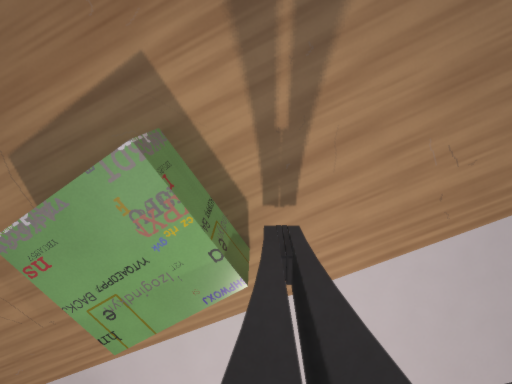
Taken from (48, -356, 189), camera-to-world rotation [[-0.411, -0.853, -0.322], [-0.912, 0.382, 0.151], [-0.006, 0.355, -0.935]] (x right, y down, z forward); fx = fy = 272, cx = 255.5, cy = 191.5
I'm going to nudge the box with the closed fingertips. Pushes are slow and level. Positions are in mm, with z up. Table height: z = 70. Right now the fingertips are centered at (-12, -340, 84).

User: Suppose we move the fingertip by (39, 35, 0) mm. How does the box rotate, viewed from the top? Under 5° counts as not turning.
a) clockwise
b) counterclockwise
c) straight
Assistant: b

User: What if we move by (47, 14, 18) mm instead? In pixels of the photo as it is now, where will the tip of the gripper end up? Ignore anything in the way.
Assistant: (190, 164)

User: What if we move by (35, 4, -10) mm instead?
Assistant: (240, 163)

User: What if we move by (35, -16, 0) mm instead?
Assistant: (283, 150)
